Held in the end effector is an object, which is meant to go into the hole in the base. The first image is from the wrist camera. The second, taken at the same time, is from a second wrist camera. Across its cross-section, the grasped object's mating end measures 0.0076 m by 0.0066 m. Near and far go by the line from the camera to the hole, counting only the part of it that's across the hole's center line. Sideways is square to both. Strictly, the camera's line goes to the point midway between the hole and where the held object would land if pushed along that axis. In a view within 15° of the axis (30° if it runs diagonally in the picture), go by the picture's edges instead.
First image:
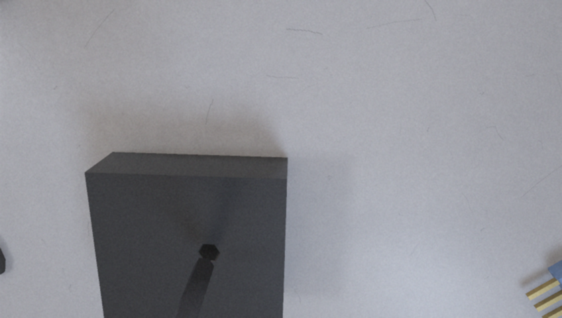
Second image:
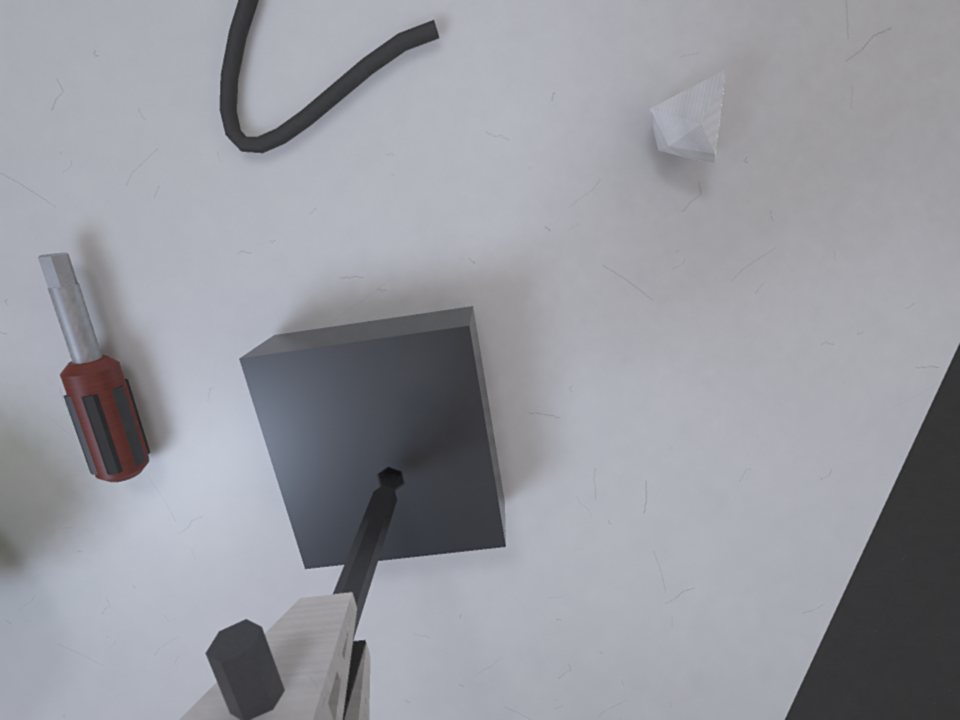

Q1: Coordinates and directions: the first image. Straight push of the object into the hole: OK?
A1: Yes. It's lined up and straight, so push it straight in.
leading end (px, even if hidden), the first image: x=204, y=265
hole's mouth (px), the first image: x=209, y=252
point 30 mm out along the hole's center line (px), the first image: x=191, y=300
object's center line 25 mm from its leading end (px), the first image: x=188, y=308
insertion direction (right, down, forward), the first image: [0.03, -0.32, 0.95]
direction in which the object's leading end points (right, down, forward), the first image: [0.03, -0.32, 0.95]
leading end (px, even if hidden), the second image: x=385, y=494
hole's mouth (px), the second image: x=390, y=479
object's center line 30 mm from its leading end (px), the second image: x=361, y=562
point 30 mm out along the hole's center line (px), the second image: x=369, y=539
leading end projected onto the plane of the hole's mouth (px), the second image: x=391, y=479
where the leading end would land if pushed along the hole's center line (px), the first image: x=209, y=252
